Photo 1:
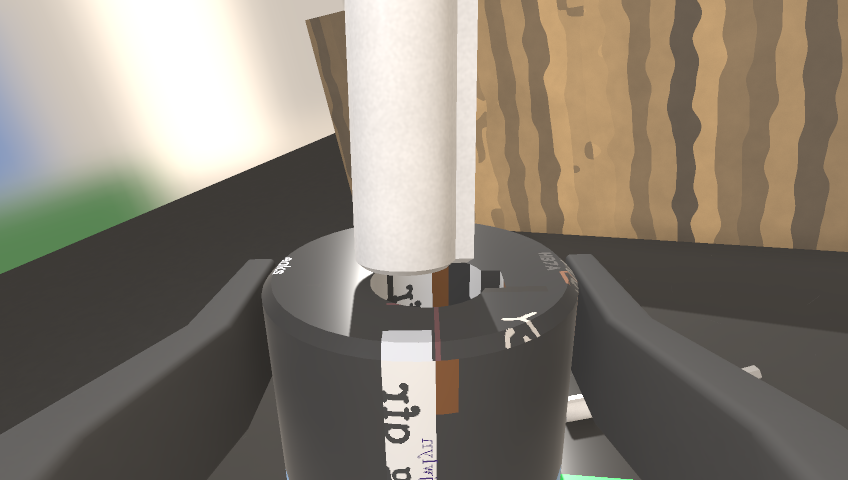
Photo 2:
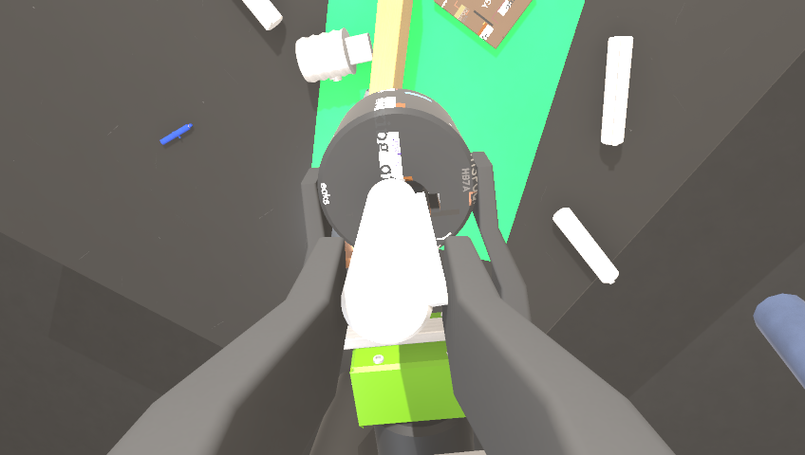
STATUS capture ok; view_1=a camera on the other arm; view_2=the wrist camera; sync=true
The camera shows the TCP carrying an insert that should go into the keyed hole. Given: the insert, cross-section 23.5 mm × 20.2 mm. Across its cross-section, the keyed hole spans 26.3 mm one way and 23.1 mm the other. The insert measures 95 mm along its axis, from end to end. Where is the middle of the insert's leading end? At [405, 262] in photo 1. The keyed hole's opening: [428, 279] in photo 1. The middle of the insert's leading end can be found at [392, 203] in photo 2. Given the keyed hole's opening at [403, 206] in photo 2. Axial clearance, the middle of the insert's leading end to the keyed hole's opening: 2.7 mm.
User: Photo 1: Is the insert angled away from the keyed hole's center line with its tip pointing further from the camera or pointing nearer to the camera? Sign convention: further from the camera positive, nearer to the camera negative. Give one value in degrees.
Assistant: -6
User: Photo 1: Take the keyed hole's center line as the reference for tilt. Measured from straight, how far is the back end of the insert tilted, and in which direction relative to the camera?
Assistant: 6°, away from the camera
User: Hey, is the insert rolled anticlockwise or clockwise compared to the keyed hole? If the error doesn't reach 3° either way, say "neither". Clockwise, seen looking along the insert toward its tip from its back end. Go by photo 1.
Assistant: anticlockwise
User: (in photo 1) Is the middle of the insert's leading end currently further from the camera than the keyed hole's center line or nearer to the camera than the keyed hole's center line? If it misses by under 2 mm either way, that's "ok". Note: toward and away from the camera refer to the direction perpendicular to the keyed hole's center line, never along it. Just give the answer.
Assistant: further
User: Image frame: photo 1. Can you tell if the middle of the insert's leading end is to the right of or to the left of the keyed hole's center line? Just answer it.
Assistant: left
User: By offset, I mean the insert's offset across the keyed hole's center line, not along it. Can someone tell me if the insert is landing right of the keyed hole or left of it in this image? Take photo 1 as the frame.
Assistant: It's landing left of it.
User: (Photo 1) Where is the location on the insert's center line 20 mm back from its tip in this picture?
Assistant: [404, 162]
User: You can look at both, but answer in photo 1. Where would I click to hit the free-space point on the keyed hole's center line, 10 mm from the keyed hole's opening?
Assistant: [427, 232]
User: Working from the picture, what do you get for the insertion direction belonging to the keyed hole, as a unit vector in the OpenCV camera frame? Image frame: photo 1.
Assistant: [0.02, 0.94, 0.35]
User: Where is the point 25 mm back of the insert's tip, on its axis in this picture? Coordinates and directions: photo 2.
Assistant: [391, 219]
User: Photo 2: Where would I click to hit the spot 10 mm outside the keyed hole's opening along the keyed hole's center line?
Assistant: [404, 214]
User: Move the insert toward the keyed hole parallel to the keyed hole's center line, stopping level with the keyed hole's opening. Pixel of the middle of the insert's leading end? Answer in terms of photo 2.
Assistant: [392, 200]
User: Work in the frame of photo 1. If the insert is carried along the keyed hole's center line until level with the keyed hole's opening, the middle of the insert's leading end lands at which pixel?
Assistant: [406, 274]
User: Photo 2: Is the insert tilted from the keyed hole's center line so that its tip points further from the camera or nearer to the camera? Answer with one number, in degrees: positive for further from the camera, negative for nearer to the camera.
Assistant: +6
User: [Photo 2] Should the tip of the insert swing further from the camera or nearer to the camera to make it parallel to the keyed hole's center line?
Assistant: nearer
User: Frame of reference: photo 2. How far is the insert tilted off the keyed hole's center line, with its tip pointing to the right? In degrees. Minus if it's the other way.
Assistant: 0
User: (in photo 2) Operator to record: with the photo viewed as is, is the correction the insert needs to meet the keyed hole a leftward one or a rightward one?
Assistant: Rightward
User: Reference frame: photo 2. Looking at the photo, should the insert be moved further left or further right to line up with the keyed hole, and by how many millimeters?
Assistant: Further right, 5 mm
